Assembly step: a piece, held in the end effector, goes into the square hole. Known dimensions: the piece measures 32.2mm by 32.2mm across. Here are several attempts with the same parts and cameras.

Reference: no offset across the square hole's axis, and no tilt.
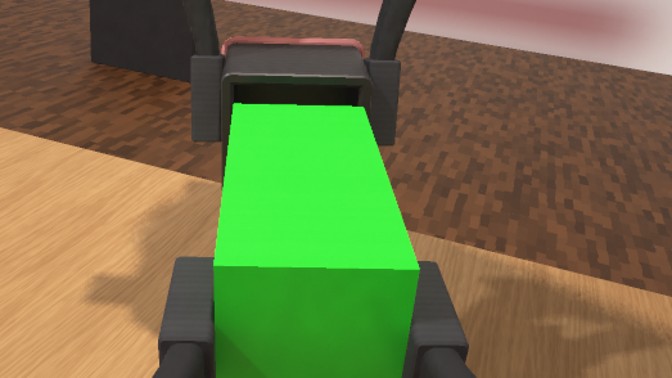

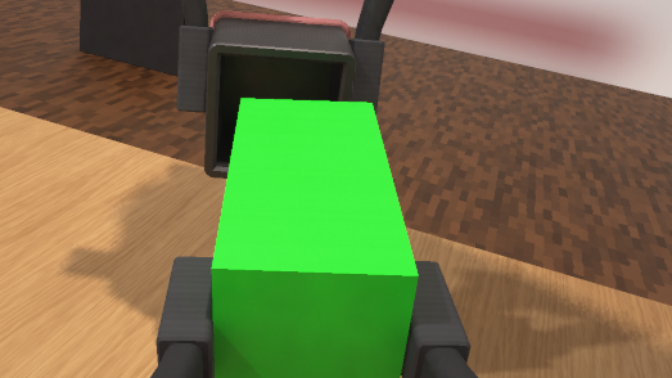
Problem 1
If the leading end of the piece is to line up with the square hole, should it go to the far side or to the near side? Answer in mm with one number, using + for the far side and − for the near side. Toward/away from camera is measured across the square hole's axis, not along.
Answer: -4.0
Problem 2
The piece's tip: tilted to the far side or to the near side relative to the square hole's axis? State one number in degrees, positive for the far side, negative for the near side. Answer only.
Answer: -1
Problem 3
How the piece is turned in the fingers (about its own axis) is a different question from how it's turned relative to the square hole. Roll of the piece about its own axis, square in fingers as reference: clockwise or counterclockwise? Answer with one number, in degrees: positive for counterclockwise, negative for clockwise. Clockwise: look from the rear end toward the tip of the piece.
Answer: 0
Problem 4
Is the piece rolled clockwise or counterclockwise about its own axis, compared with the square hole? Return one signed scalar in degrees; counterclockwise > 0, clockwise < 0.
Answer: 3
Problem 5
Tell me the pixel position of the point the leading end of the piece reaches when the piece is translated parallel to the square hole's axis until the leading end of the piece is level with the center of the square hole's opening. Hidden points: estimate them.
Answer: (300, 130)
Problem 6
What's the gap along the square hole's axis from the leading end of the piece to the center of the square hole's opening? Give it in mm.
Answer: 18.9 mm

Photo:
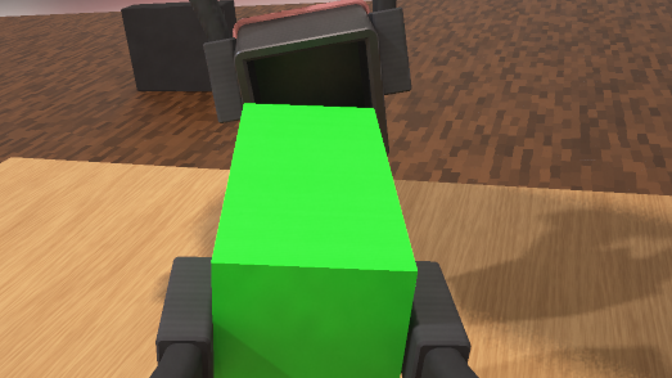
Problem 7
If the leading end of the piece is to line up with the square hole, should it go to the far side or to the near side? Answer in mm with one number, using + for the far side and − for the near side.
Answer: -5.6
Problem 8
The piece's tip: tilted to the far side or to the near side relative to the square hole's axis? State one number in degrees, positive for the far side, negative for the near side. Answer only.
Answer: 1
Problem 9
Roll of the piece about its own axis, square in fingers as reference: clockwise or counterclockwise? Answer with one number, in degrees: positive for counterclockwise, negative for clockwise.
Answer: 0
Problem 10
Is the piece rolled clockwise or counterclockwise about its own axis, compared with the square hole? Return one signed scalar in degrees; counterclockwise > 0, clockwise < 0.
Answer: -12
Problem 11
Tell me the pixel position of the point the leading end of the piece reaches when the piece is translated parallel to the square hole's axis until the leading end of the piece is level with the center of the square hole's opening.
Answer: (301, 128)
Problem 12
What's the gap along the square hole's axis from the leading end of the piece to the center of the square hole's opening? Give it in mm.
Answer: 24.0 mm

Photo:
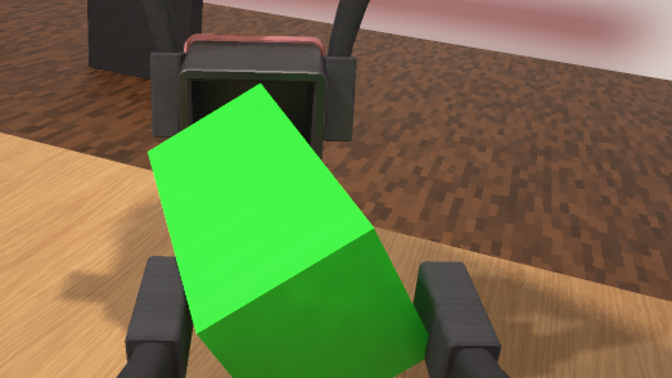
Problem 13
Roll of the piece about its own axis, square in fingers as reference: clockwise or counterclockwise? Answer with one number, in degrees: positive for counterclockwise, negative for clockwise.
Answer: 29
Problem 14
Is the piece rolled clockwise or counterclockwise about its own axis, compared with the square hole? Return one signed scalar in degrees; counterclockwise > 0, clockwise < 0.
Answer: 29
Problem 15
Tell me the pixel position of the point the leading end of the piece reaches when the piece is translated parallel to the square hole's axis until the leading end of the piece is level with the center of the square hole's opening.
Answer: (237, 140)
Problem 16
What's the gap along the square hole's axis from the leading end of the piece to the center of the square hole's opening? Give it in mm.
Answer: 17.1 mm

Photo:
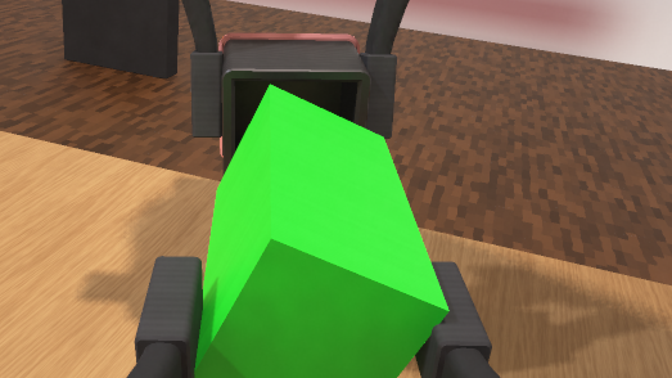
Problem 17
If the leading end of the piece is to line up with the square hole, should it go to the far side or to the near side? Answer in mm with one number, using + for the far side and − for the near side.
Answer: -0.1
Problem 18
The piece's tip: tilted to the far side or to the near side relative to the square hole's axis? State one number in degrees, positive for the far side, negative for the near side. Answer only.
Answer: 1
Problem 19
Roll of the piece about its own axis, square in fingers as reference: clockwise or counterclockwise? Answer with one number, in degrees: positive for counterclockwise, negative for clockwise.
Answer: -24
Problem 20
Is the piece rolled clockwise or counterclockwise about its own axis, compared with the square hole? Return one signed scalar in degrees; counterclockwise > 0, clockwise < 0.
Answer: -24
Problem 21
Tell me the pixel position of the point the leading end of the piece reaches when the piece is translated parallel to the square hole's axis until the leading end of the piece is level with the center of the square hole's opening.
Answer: (294, 140)
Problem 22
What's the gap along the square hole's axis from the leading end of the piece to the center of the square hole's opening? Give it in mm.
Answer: 15.2 mm

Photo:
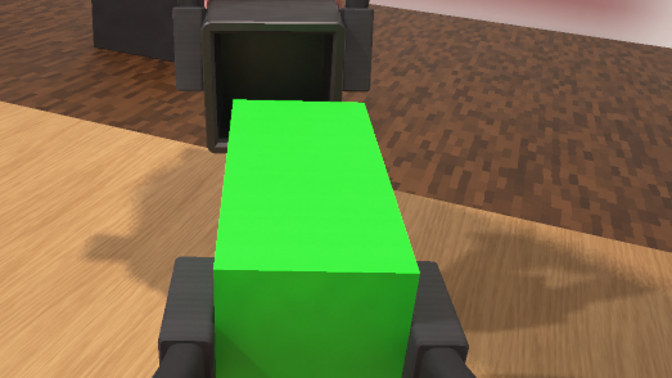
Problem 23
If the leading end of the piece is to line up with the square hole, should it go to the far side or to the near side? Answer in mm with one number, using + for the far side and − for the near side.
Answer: -8.2
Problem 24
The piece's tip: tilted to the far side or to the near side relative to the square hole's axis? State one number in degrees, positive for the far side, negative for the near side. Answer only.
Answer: 0
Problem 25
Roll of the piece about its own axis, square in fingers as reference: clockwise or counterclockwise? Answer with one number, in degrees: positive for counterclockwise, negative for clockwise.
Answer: 0
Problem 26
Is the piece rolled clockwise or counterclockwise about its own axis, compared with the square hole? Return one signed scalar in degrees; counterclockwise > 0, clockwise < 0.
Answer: -1
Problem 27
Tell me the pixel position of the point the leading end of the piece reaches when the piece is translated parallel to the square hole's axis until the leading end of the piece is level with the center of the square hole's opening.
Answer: (292, 117)
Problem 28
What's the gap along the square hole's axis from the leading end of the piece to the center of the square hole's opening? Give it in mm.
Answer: 27.8 mm

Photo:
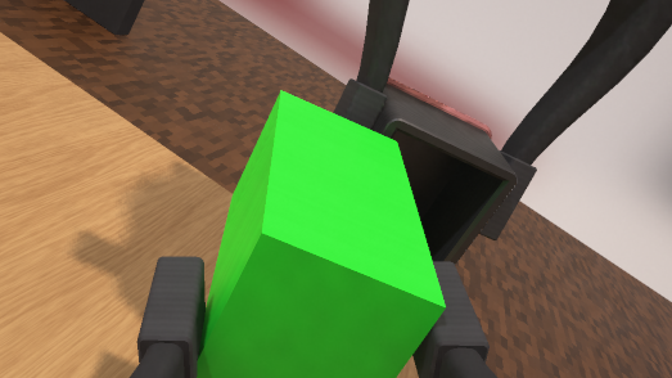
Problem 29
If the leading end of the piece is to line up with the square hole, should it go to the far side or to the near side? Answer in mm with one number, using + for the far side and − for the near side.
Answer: 20.5
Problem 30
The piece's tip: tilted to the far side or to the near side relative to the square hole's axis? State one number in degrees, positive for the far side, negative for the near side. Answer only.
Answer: 3
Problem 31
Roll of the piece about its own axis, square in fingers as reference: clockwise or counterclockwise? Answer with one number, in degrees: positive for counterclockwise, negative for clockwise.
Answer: -22
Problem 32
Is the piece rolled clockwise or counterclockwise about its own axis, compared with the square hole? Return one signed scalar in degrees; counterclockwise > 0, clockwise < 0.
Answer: 2
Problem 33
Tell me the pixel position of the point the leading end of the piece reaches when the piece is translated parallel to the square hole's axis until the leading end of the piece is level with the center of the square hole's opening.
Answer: (311, 167)
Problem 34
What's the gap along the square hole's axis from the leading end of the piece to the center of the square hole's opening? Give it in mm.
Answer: 1.3 mm
